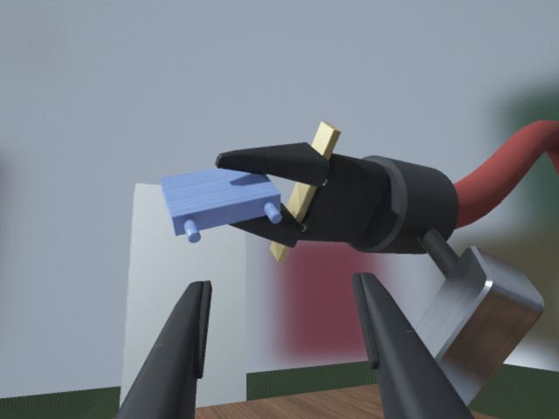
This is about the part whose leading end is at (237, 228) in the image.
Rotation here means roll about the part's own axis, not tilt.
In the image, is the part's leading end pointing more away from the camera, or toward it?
Toward
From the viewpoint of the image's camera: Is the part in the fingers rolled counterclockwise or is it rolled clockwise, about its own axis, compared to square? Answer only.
Counterclockwise
